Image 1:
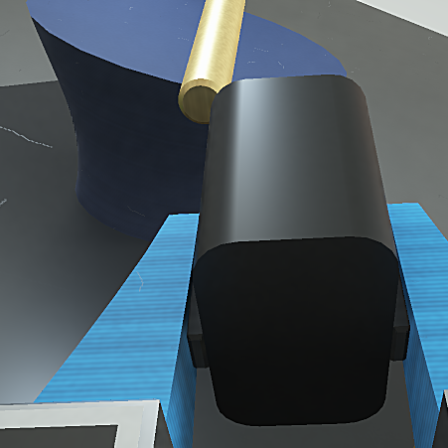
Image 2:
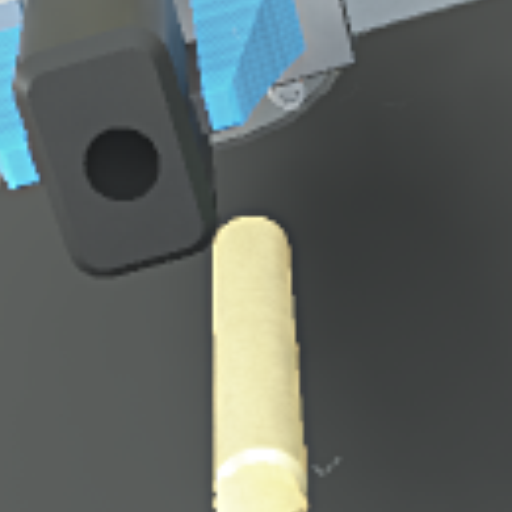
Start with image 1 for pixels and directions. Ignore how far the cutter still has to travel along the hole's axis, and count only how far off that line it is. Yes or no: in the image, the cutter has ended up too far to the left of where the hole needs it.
Yes
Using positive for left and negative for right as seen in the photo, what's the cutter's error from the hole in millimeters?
+11.2 mm
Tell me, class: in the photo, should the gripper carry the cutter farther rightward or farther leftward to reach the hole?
It should carry it farther rightward.
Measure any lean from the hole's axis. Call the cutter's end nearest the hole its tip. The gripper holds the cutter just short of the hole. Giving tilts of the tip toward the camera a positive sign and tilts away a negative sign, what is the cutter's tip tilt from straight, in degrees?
+2°
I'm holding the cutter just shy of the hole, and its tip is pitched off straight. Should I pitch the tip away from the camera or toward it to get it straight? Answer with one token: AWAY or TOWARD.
AWAY
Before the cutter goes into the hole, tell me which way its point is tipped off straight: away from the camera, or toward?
Toward
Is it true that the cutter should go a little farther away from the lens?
No
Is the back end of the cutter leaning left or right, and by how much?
Right, 3°
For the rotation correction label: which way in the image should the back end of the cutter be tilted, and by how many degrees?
Left, 3°
